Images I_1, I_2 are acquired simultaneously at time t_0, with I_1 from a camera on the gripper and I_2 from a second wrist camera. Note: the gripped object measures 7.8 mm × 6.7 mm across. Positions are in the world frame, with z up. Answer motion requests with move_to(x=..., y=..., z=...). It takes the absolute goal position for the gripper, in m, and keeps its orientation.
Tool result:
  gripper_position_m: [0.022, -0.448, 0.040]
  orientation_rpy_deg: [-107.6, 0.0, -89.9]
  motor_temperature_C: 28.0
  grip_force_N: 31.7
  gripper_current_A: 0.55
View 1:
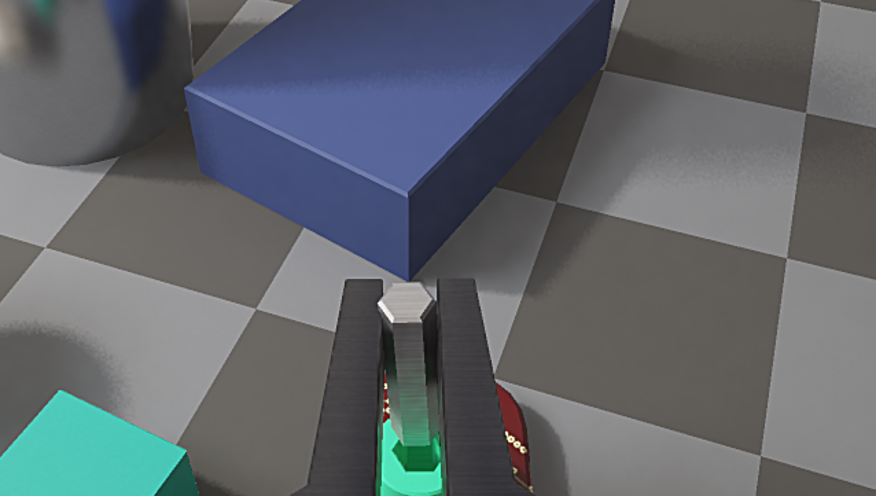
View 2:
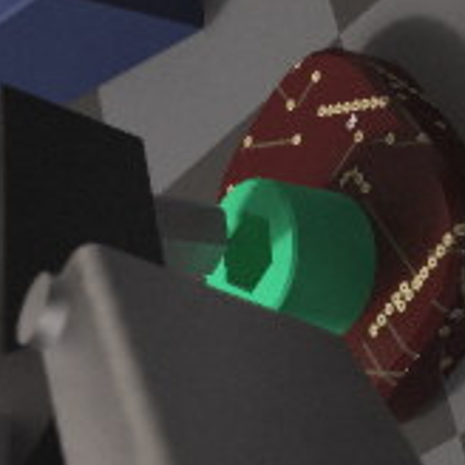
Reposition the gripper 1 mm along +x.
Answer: move_to(x=0.023, y=-0.448, z=0.040)
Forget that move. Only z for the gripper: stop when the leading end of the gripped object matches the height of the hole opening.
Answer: move_to(x=0.022, y=-0.448, z=0.037)
